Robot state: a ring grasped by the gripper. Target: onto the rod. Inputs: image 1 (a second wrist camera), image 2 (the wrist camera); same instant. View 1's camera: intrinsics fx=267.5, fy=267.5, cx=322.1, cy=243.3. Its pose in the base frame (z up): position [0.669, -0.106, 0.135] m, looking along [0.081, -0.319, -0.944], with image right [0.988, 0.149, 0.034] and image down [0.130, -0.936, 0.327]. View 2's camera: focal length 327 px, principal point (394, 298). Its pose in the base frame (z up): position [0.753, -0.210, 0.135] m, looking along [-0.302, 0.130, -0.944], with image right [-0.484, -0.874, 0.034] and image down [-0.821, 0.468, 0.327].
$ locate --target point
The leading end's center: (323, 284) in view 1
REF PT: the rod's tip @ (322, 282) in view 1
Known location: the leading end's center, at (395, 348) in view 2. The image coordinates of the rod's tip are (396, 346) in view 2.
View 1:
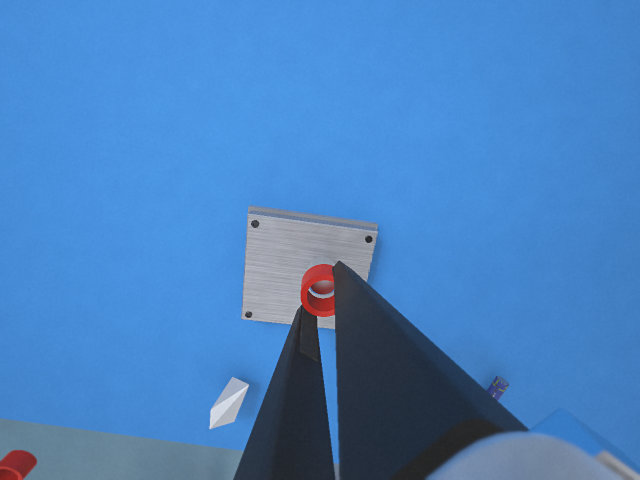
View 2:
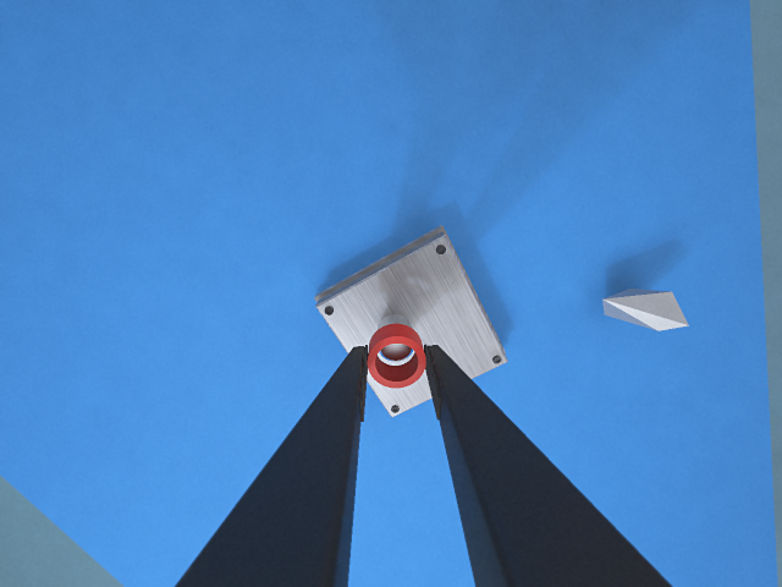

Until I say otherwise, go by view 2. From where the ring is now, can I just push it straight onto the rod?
Yes. It's lined up and straight, so slide it straight on.
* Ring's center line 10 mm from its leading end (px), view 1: (324, 292)
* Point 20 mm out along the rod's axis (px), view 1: (324, 300)
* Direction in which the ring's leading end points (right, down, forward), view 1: [-0.04, -0.33, 0.94]
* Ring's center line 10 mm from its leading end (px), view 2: (396, 358)
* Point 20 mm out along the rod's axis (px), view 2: (397, 368)
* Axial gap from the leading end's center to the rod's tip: 1.9 mm
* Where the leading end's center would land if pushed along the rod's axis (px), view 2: (395, 346)
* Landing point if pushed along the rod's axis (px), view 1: (323, 282)
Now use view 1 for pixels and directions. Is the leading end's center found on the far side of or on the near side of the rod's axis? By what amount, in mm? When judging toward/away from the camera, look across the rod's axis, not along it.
0.2 mm to the near side
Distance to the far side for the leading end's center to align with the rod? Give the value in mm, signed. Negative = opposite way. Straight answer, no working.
0.2
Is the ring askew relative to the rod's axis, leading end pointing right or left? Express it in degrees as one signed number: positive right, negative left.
0
